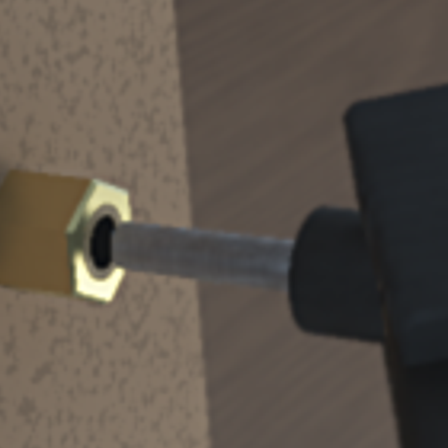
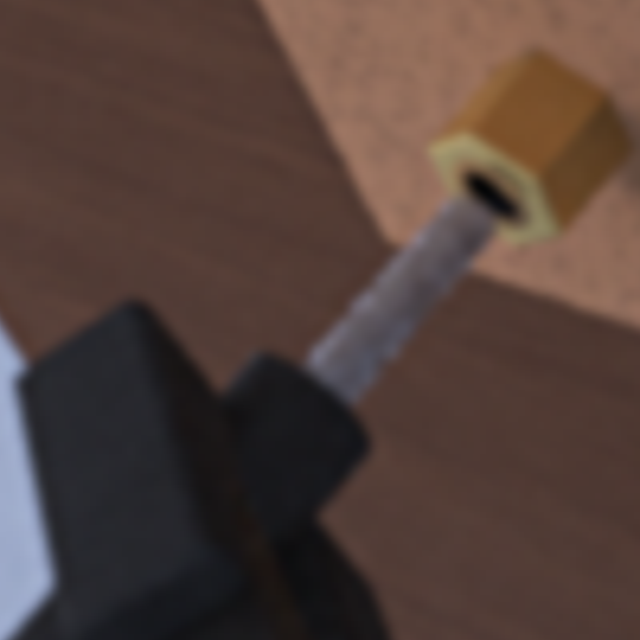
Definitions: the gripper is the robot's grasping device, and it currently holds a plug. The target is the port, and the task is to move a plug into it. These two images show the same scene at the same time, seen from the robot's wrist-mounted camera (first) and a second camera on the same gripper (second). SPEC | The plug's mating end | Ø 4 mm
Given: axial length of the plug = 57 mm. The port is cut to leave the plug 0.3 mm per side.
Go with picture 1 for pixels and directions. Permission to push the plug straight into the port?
Yes. It's lined up and straight, so guide it straight in.
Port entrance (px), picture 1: x=103, y=242
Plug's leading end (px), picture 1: x=117, y=244
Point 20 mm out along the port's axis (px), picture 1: x=324, y=271
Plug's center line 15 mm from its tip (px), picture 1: x=282, y=265
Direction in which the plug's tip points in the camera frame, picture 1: [-0.88, -0.13, 0.46]
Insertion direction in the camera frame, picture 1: [-0.88, -0.13, 0.46]
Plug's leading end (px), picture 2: x=478, y=209
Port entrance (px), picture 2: x=491, y=195
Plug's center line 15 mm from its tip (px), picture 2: x=339, y=372
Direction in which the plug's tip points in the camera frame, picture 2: [0.65, -0.74, 0.20]
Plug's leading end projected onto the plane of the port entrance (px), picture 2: x=491, y=195
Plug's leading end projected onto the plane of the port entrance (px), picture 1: x=103, y=242
